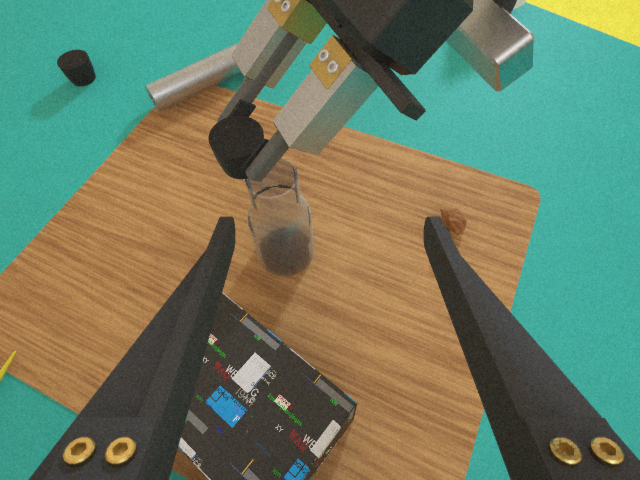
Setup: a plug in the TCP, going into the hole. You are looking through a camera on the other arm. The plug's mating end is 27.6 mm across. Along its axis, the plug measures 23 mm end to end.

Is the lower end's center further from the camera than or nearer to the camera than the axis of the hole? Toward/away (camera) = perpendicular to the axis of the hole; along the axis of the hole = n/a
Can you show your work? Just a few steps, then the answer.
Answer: Lower end at (242, 162), hole at (271, 176)
Gap along the axis ≈ 7.2 mm
Pushed straight in, it lands at (244, 170)
Its miss has a component of 11.2 px further from the camera
Scale that way ≈ 1.33 px/mm
Offset = 11.2 / 1.33 = 8.4 mm
=> further

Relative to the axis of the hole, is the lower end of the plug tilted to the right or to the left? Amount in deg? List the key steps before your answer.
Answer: Lower end at (242, 162)
20 mm back along its center line: (237, 139)
If it were straight, that would be at (235, 138)
The difference has a component of 1.0 px to the right
At about 1.88 px/mm, that's 1.0 / 1.88 = 0.5 mm
Its tail end leans asin(0.5 / 20) = 1° that way, so its lower end points to the left
=> 1° left

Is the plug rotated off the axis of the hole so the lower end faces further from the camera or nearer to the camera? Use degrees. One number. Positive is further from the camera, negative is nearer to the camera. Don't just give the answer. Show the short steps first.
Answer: If it were straight, the plug would be seen about 42° from end-on
It's seen about 39° from end-on
Its tail end leans 42 - 39 = 3° nearer to the camera, so its lower end points further from the camera
=> +3

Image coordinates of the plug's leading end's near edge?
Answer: (245, 178)

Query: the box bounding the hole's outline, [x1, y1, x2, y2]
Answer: [247, 157, 295, 196]

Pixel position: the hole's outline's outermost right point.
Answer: (295, 171)

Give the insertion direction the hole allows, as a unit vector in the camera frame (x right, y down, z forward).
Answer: [0.03, 0.52, 0.85]

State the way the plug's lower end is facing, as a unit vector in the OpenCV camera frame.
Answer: [0.00, 0.48, 0.88]

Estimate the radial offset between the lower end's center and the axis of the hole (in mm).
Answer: 16.8
